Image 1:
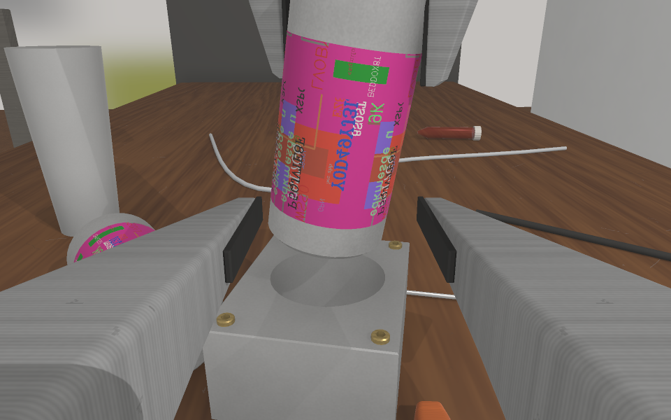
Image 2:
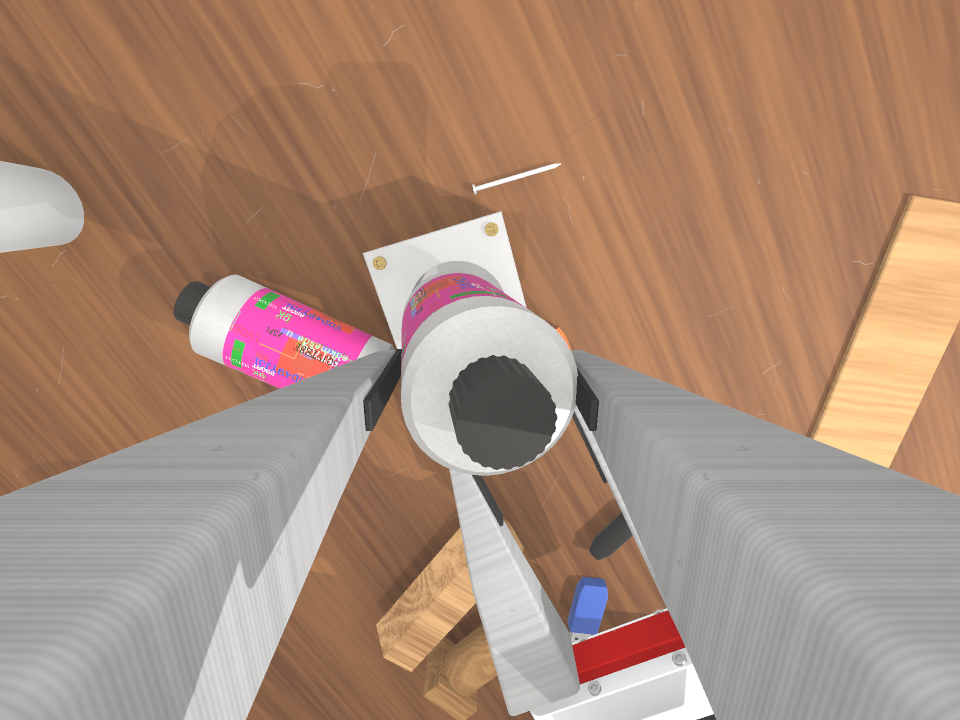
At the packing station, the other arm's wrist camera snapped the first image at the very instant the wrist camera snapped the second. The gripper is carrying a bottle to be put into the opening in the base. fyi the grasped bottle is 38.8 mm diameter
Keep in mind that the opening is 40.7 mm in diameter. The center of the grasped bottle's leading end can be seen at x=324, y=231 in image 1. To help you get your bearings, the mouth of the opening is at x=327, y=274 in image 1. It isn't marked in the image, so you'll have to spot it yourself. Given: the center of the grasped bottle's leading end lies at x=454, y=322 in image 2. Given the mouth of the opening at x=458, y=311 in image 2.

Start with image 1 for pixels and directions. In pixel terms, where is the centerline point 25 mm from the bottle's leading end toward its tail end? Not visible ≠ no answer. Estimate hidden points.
x=335, y=163
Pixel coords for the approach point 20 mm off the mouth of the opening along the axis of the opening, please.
x=327, y=222
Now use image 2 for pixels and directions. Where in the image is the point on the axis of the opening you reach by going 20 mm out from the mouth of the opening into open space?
x=455, y=321
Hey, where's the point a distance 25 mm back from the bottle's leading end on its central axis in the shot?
x=462, y=338
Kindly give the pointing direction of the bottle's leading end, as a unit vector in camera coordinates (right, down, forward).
[-0.17, -0.29, 0.94]
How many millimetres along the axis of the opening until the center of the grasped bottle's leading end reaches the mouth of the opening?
16.9 mm
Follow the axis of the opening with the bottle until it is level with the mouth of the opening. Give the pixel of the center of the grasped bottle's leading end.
x=456, y=313
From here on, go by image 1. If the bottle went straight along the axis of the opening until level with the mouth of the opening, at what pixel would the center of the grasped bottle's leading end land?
x=325, y=275
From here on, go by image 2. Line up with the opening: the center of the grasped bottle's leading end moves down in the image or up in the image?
Up
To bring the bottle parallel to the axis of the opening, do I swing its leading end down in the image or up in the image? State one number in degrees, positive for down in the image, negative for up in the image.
0
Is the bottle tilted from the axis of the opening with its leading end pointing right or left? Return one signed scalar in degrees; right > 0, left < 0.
-10
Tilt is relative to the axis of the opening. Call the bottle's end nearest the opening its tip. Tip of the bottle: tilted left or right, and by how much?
Left by 10°
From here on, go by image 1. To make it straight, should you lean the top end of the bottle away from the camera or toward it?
away
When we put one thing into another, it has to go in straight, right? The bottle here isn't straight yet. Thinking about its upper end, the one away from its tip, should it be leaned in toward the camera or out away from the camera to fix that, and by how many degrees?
Out away from the camera, 4 degrees.
